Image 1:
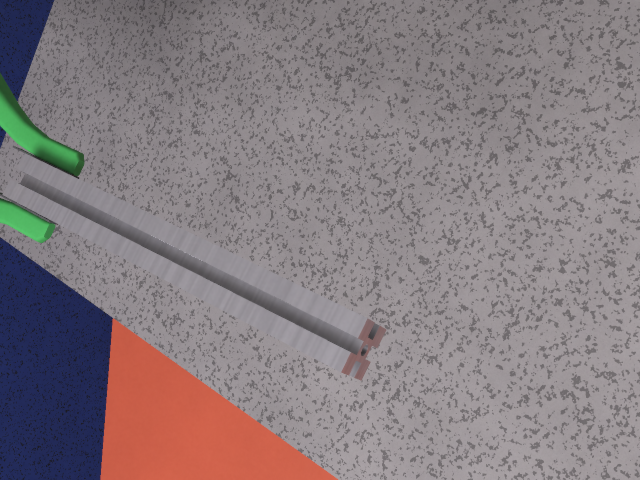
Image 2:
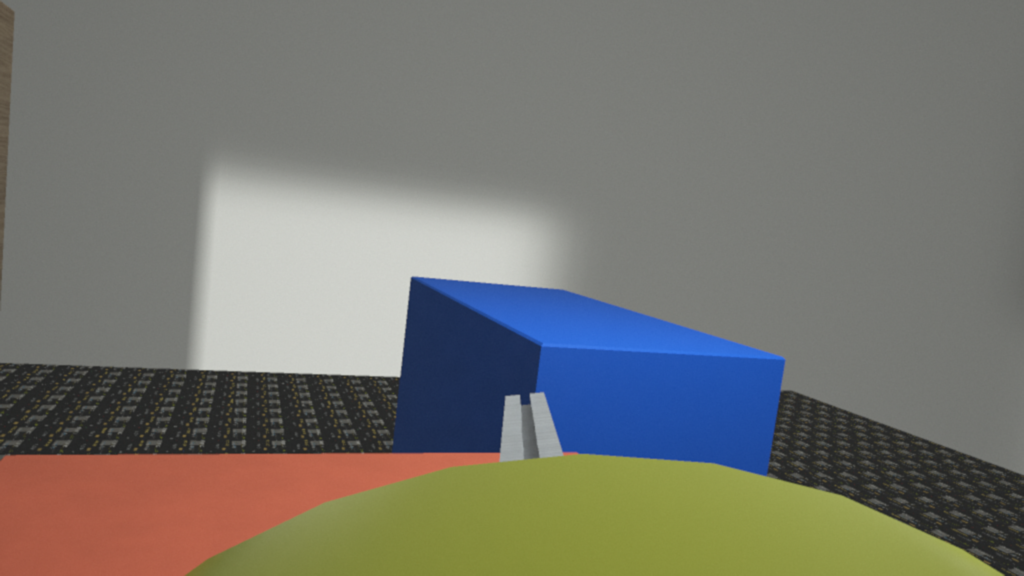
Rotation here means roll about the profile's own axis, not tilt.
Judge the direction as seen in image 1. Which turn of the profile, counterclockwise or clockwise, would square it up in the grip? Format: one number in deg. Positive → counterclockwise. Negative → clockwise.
5
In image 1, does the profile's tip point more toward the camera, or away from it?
toward
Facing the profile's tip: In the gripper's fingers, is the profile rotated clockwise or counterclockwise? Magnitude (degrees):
clockwise, 5°
